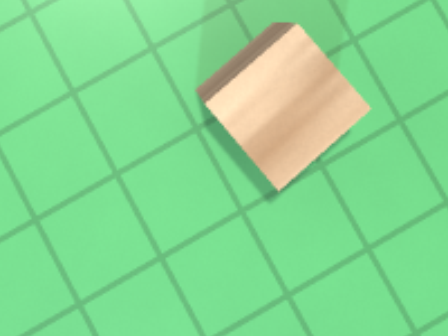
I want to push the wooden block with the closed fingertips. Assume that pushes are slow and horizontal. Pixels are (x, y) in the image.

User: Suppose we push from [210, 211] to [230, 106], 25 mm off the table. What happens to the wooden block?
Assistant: It slides, and turns clockwise by about 20° (seen from above).
